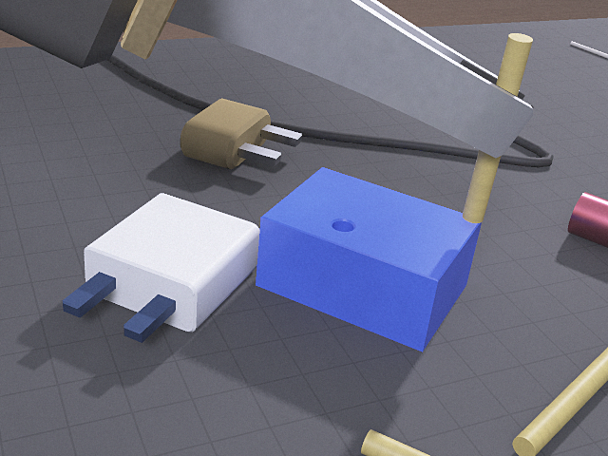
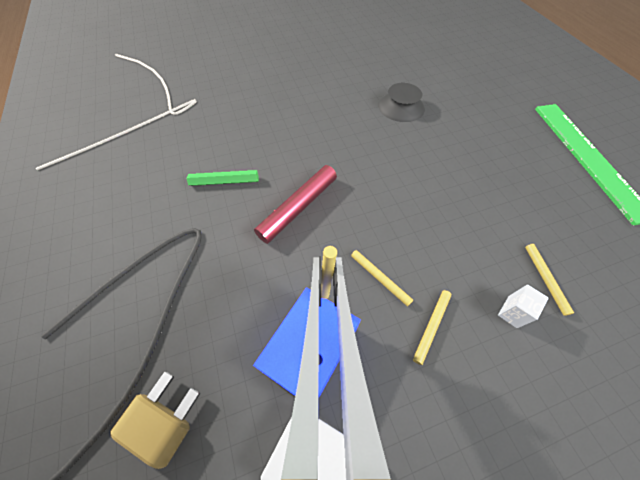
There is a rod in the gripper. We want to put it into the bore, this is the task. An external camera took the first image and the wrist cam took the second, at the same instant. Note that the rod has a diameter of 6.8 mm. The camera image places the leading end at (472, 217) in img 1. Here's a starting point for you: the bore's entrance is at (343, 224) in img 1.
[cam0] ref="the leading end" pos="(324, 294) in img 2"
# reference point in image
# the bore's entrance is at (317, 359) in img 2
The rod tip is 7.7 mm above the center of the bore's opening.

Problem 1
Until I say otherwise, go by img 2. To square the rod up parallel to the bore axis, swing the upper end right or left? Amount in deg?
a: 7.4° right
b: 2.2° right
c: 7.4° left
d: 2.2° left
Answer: d
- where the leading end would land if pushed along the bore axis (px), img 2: (324, 298)
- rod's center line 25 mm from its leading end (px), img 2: (326, 279)
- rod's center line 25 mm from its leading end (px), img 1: (491, 148)
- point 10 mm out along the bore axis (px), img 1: (346, 198)
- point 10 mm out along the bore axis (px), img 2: (317, 356)
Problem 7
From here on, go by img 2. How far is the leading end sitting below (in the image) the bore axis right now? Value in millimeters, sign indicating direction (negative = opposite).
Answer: -40
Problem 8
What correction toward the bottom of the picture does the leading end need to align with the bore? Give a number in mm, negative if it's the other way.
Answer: 40
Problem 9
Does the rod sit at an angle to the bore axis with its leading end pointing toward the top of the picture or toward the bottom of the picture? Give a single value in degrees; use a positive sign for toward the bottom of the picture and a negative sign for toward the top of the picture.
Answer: 0.8
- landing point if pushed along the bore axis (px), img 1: (467, 237)
